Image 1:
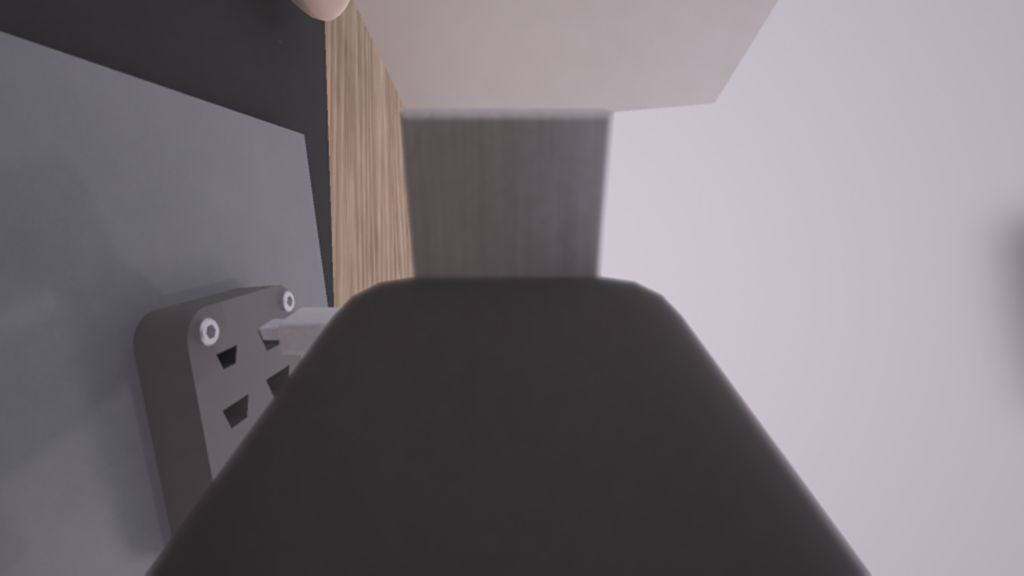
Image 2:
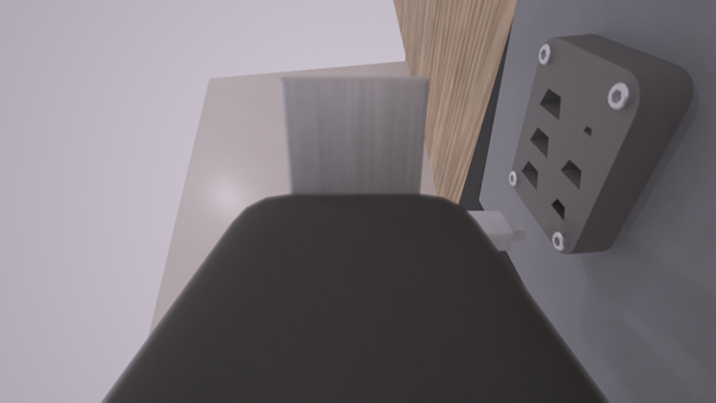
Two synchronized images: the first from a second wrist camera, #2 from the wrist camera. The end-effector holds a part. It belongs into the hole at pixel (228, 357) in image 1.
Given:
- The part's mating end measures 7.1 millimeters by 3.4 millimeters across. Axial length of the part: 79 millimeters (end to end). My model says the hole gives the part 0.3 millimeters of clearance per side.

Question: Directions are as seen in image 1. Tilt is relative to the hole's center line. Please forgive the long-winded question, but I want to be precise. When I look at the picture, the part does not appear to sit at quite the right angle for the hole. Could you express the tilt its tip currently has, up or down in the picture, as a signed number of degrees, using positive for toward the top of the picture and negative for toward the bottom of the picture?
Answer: +4°

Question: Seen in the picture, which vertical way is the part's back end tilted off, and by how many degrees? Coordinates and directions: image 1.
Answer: Down, 4°

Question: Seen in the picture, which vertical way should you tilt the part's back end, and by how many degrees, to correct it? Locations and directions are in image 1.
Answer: Up, 4°

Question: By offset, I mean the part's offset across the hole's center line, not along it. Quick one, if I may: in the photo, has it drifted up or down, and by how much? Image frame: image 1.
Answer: Up, 6.1 mm

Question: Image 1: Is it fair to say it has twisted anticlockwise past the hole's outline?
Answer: Yes

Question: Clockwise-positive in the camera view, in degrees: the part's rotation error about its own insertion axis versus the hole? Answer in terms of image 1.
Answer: -5°

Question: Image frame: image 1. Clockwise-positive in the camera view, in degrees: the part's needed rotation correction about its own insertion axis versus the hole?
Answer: 5°

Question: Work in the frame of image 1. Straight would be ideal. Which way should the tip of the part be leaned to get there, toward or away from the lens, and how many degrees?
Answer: Away from the lens, 3°

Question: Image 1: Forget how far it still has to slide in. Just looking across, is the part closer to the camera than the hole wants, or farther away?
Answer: closer
